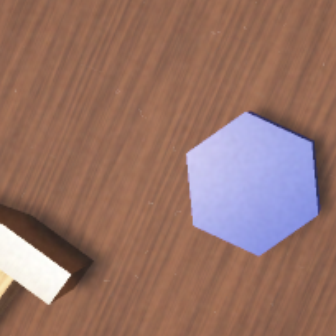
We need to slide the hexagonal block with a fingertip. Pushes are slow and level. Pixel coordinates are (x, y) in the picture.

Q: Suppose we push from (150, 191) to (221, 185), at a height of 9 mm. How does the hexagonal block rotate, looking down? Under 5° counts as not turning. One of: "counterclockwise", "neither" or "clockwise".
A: neither

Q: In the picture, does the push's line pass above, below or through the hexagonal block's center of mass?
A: Through it

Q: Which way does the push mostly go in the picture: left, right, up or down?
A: right
